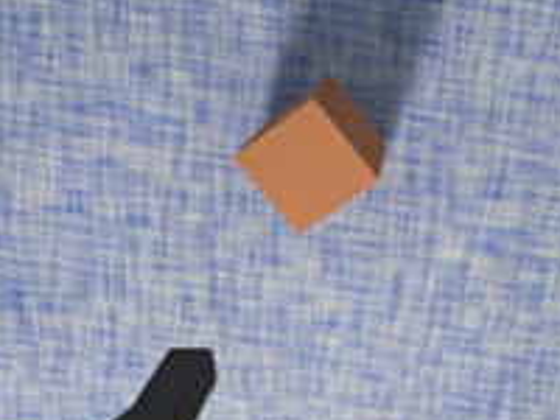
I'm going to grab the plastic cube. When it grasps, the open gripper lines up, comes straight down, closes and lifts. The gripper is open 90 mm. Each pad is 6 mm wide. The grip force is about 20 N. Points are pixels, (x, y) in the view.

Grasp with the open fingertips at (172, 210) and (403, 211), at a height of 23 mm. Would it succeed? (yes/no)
no
